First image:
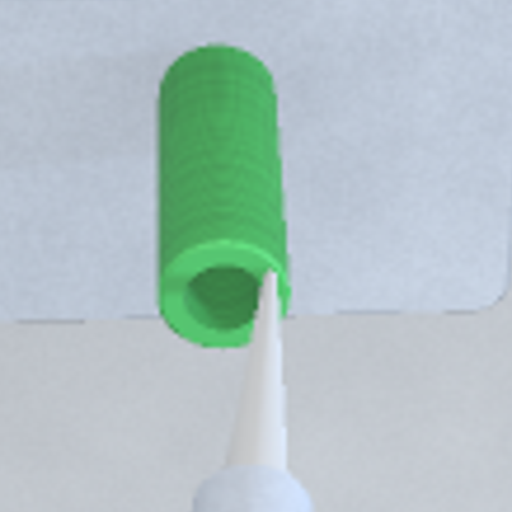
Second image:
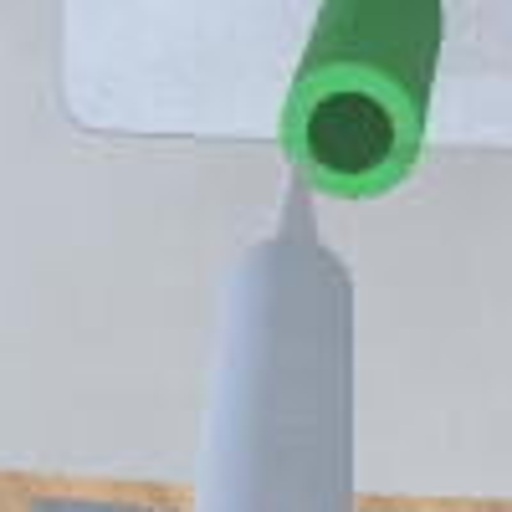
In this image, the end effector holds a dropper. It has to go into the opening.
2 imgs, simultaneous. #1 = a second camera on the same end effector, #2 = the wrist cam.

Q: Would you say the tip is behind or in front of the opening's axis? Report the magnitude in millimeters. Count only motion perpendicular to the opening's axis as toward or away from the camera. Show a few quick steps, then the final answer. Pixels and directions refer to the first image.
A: The first image: tip at (270, 276), opening at (223, 298)
The second image: tip at (299, 159), opening at (350, 132)
Let g be the gap along the axis, d the offset away from the first image's camera, and s the offset to the right in the first image
s ≈ 4.1 mm
In the first image it looks -1.7 mm out along the axis: 0.59 g + 0.81 d - 0.01 s = -1.7
In the second image it looks 3.2 mm out along the axis: 0.32 g - 0.91 d + 0.26 s = 3.2
Solving: g = 0.3 mm, d = -2.2 mm
Final answer: In front, 2.2 mm

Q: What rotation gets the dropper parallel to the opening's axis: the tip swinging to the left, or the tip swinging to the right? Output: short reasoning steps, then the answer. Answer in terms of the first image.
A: Tip at (270, 276)
20 mm back along its center line: (259, 424)
If it were straight, that would be at (279, 424)
The difference has a component of 20.5 px to the left
At about 12.75 px/mm, that's 20.5 / 12.75 = 1.6 mm
Its back end leans asin(1.6 / 20) = 5° that way, so its tip points to the right
Final answer: Left
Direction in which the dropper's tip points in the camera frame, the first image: [0.03, -0.54, 0.84]
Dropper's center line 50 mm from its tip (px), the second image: (280, 412)
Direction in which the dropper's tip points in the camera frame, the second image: [0.00, -0.15, 0.99]
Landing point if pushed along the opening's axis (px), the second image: (299, 158)
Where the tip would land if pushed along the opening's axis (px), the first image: (270, 274)
